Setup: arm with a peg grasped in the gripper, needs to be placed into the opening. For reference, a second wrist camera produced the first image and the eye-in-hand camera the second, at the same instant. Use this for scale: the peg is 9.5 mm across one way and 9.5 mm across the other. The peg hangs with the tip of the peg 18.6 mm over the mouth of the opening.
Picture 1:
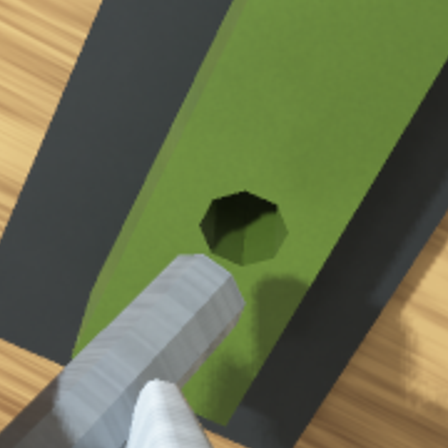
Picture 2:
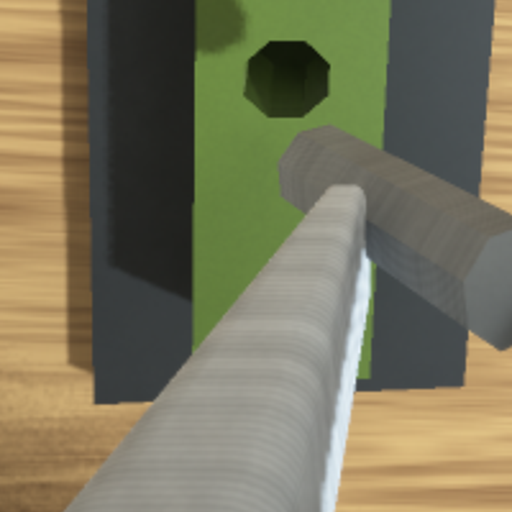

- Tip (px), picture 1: (207, 290)
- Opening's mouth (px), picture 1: (243, 229)
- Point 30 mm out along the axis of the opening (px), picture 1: (229, 383)
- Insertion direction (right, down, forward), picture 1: [0.18, -0.37, 0.91]
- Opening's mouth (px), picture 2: (286, 79)
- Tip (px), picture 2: (318, 168)
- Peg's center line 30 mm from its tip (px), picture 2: (446, 245)
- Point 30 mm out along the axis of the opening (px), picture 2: (274, 212)
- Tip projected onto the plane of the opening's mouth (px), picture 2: (320, 92)
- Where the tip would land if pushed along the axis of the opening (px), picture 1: (218, 205)
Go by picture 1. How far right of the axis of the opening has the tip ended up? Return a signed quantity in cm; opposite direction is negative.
-0.4
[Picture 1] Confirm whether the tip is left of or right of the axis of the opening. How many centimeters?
Left, 0.4 cm
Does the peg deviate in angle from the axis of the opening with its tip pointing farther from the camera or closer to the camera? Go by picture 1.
Closer
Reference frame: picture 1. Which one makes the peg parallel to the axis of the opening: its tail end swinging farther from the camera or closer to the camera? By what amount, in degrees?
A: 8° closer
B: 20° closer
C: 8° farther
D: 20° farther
A
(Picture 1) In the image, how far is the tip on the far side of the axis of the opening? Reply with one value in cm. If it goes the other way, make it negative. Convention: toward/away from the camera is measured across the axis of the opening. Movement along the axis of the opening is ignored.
-0.3
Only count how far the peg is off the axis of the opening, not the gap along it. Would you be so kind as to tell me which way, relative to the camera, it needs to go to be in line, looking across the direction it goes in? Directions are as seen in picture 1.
Away from the camera
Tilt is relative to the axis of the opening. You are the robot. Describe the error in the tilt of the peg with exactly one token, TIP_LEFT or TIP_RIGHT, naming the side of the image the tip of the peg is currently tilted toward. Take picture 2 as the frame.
TIP_LEFT
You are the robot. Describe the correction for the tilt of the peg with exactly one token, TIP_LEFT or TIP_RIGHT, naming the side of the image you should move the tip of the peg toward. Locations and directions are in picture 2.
TIP_RIGHT
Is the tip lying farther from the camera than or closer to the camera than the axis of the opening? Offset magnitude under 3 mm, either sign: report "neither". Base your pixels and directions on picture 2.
neither
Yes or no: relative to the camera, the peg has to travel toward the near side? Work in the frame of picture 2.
Yes
